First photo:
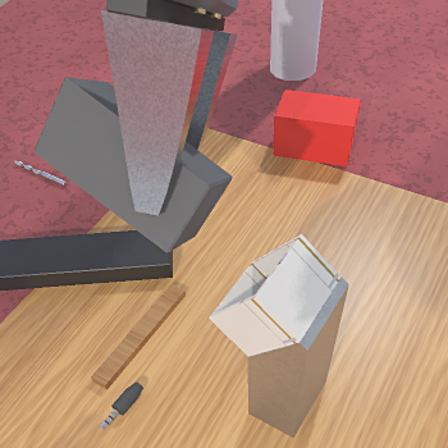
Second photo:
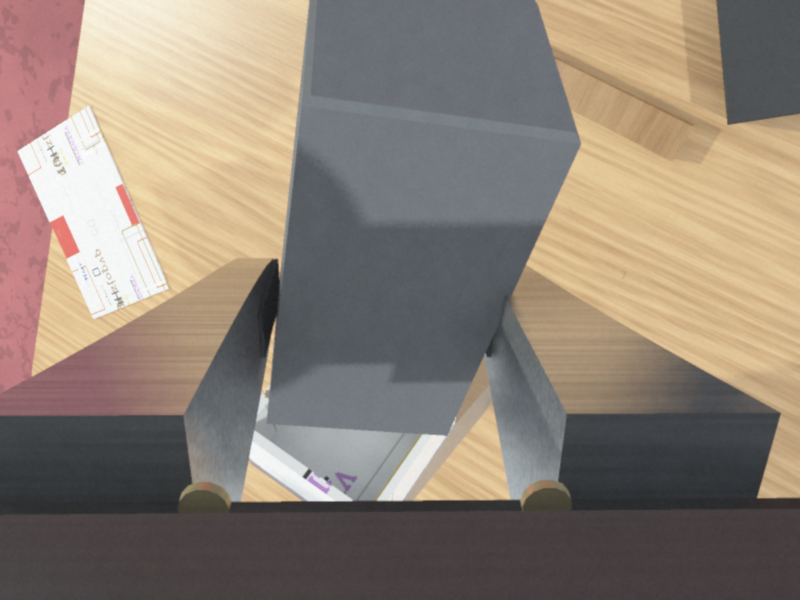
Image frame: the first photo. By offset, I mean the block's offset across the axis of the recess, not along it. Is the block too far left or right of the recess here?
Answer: right
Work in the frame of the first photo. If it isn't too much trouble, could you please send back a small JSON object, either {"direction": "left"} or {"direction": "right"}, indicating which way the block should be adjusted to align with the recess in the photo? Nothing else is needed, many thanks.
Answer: {"direction": "left"}
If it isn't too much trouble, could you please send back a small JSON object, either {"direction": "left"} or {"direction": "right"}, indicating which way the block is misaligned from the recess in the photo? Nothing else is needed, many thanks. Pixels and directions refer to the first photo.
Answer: {"direction": "right"}
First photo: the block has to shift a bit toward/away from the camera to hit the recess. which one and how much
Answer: toward, 2 mm
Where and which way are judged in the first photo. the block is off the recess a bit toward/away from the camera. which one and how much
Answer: away, 2 mm
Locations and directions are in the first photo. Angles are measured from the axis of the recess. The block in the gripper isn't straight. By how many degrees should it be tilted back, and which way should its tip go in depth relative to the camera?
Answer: 14°, tip away from the camera
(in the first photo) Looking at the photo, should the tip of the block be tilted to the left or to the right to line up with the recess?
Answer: To the left.
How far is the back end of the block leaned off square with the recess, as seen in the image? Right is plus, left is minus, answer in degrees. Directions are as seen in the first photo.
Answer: -9°
